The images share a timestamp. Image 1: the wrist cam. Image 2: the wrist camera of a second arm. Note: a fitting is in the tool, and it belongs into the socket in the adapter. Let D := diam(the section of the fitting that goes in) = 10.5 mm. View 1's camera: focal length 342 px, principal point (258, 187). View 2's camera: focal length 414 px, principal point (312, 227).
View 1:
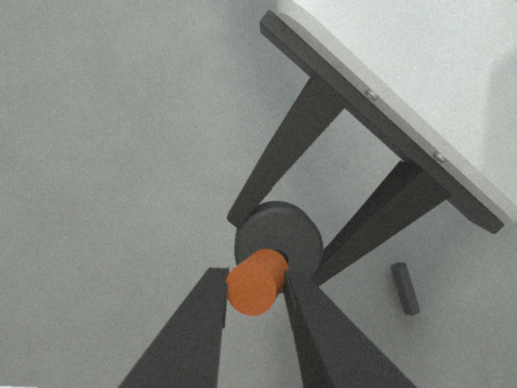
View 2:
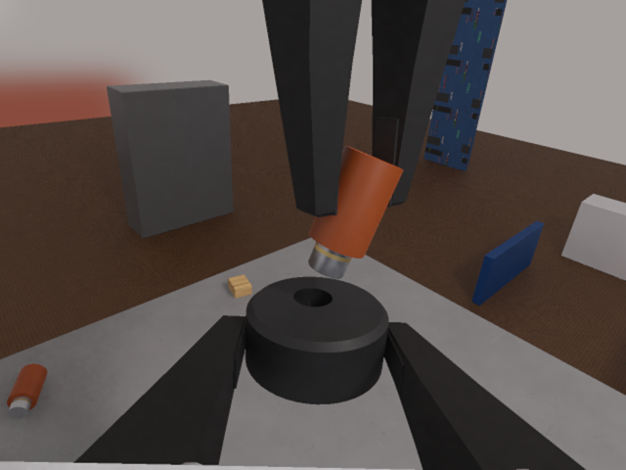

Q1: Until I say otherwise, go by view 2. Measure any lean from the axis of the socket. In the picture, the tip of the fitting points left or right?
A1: left

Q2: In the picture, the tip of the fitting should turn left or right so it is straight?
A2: right

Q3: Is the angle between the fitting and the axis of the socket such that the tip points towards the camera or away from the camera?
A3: Towards

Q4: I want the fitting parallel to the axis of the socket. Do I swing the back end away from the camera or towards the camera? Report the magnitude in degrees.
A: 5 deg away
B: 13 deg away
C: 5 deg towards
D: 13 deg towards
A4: C

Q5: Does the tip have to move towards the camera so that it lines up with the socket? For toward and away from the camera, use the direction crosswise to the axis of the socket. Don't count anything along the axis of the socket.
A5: Yes

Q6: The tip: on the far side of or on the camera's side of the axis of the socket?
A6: Far side

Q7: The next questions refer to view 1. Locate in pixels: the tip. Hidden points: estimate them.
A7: (271, 265)

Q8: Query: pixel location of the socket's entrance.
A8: (275, 261)

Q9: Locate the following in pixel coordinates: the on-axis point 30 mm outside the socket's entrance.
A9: (284, 294)

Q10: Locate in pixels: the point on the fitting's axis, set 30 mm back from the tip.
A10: (252, 287)

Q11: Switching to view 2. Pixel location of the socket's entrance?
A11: (313, 297)

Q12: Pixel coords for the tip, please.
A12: (325, 269)

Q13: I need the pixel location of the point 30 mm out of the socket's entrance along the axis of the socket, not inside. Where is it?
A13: (320, 191)

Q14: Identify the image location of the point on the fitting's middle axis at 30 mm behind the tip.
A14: (370, 166)

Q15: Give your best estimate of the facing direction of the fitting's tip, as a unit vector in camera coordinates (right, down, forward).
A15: [-0.38, 0.90, 0.22]

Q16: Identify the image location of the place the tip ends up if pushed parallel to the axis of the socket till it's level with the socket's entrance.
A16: (323, 296)

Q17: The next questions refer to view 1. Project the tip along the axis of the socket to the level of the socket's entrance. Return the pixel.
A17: (269, 258)
